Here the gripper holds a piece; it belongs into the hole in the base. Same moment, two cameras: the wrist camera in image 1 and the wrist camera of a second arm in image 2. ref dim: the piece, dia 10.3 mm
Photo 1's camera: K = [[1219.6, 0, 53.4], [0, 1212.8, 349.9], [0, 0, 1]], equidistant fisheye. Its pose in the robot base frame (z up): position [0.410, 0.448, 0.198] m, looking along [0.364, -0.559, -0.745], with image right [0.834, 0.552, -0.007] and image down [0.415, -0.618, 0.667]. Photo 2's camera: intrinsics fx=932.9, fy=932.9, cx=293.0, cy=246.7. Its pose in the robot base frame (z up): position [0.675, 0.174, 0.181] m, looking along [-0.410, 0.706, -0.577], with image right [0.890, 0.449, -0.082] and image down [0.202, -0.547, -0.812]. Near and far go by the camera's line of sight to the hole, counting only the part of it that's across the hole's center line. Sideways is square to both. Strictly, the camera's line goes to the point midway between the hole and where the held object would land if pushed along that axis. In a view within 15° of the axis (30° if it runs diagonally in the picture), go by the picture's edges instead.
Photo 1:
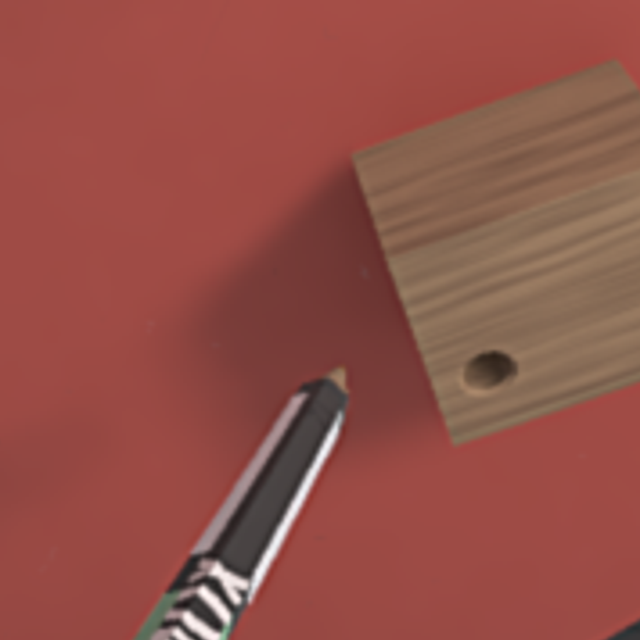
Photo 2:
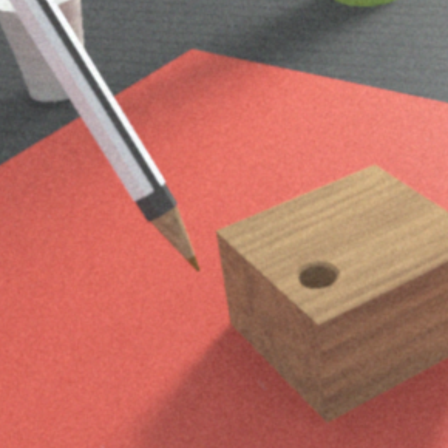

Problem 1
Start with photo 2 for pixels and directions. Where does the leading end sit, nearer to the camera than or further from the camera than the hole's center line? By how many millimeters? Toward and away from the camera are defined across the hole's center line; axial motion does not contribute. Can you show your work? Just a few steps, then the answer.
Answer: Photo 2: leading end at (199, 271), hole at (317, 274)
Photo 1: leading end at (342, 368), hole at (488, 374)
Let g be the gap along the axis, d the offset away from photo 2's camera, and s the offset to the right in photo 2
s ≈ -33.1 mm
In photo 2 it looks 3.8 mm out along the axis: 0.8 g + 0.6 d + 0.05 s = 3.8
In photo 1 it looks -11.1 mm out along the axis: 0.73 g - 0.6 d + 0.33 s = -11.1
Solving: g = 3.4 mm, d = 4.5 mm
Final answer: further, 4.5 mm
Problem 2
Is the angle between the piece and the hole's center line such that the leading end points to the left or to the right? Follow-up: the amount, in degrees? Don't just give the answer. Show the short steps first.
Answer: Leading end at (199, 271)
50 mm back along its center line: (104, 117)
If it were straight, that would be at (171, 113)
The difference has a component of 74.8 px to the left
At about 3.83 px/mm, that's 74.8 / 3.83 = 19.5 mm
Its back end leans asin(19.5 / 50) = 23° that way, so its leading end points to the right
Final answer: right, 23 degrees
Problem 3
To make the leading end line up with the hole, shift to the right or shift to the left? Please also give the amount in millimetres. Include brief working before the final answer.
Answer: Leading end at (199, 271), hole at (317, 274)
Gap along the axis ≈ 3.4 mm
Pushed straight in, it lands at (200, 280)
Its miss has a component of 116.3 px to the left
Scale that way ≈ 3.51 px/mm
Offset = 116.3 / 3.51 = 33.1 mm
Final answer: right, 33.1 mm
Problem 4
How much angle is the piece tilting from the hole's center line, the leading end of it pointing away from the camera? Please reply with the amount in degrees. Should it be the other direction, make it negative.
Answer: -22
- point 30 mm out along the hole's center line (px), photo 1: (526, 480)
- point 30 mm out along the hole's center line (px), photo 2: (309, 184)
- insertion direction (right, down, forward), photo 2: [0.08, 0.81, 0.58]
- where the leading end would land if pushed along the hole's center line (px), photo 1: (339, 356)
